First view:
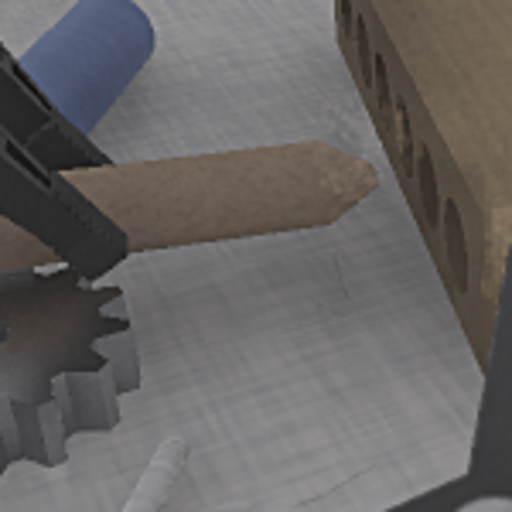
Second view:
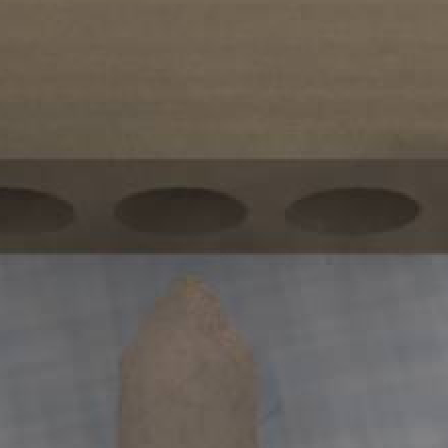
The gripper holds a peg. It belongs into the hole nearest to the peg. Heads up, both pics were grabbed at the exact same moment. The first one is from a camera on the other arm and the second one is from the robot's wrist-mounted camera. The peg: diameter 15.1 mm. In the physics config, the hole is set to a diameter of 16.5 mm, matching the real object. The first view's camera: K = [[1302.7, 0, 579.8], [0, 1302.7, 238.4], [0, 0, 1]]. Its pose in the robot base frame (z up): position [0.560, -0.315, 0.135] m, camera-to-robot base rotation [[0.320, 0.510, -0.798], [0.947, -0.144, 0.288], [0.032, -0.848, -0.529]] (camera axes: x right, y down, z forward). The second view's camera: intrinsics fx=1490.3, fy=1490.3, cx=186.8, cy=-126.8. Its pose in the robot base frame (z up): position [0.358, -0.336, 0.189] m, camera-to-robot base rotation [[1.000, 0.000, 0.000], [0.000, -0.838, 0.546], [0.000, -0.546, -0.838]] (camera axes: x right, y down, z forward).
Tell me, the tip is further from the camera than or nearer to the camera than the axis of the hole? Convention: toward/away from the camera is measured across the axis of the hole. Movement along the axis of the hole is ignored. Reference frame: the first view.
nearer

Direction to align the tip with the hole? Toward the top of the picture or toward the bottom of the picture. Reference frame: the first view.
down

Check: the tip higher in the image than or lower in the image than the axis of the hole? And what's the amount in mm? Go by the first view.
3.2 mm higher
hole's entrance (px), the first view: [428, 187]
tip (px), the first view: [375, 176]
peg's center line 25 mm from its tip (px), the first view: [231, 195]
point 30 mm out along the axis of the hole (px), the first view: [260, 210]
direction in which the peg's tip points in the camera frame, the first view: [0.95, -0.14, 0.29]
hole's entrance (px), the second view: [180, 212]
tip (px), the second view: [187, 280]
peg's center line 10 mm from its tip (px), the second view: [187, 369]
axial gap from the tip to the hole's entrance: 9.6 mm
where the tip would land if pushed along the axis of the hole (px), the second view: [187, 200]
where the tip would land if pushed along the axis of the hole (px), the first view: [428, 169]

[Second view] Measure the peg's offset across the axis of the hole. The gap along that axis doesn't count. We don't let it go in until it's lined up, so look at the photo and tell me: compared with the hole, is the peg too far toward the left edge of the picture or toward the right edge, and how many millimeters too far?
Toward the right edge, 0.8 mm

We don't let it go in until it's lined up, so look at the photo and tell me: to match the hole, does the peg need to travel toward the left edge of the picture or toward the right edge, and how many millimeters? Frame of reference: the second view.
Toward the left edge, 0.8 mm
